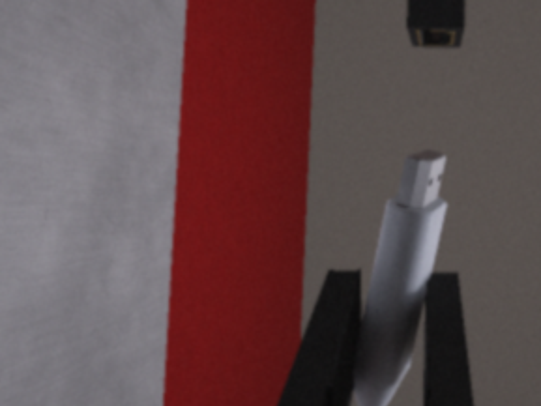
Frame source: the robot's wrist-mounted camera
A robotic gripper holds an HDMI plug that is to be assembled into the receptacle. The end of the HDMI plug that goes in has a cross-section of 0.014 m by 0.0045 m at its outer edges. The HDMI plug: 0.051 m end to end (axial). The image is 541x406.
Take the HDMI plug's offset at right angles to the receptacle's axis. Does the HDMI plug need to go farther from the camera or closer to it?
Closer to the camera, by 7 mm.
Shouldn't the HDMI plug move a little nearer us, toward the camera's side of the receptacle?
Yes
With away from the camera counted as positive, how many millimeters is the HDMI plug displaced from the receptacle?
7 mm
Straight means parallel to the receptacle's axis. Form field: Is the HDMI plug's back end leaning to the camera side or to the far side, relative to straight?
The back end leans 7° to the far side.
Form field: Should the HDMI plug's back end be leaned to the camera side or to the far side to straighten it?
The back end should be leaned 7° to the camera side.
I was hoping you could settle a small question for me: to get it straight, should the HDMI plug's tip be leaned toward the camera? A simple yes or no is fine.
No
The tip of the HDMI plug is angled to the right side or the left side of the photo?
It is angled to the right side.
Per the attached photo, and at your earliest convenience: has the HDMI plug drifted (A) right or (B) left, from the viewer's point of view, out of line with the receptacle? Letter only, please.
B
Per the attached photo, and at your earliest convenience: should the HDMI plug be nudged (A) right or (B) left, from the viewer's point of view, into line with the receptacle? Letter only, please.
A
